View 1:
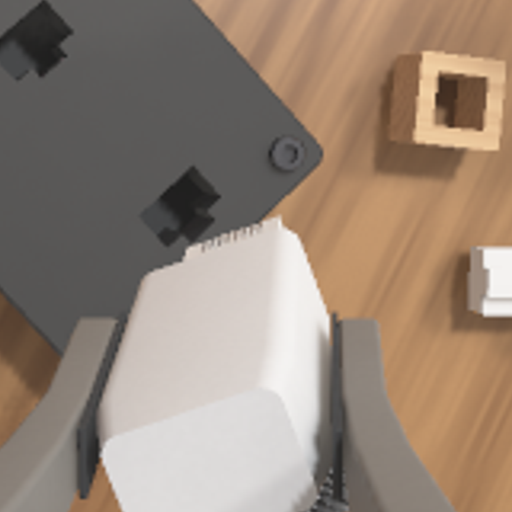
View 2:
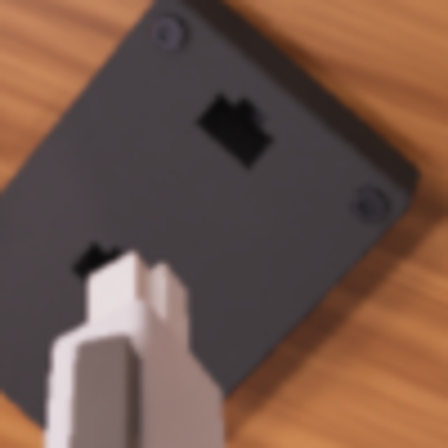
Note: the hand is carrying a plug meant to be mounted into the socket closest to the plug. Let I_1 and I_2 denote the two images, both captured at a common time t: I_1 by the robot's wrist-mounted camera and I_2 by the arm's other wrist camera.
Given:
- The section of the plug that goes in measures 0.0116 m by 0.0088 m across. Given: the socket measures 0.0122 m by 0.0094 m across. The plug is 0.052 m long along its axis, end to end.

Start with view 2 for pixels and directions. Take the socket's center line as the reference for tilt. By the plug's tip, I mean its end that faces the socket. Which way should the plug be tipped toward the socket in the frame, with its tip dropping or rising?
dropping
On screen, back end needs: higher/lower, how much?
Higher, 13°
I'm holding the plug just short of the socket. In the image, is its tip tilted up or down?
Up
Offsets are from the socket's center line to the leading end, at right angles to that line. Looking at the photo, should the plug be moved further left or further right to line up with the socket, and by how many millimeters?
Further left, 3 mm
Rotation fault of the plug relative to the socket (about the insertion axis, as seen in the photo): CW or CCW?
CW
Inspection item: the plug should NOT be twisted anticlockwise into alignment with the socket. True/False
False
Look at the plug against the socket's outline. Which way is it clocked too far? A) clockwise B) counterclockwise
A
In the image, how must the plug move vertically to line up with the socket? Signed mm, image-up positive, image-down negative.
+4 mm
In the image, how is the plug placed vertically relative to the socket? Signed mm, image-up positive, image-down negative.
-4 mm
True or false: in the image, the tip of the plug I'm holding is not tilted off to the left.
False
